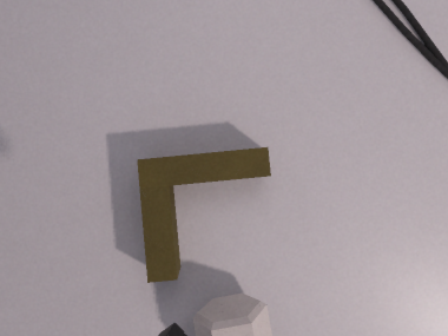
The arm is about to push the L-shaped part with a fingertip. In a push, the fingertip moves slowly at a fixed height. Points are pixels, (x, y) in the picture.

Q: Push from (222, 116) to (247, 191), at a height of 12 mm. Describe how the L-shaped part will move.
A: It slides, and turns clockwise by about 40° (seen from above).
